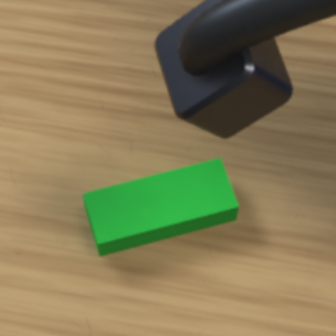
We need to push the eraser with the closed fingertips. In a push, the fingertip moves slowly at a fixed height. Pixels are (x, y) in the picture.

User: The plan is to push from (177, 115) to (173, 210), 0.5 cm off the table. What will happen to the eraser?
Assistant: It slides, and turns clockwise by about 30° (seen from above).
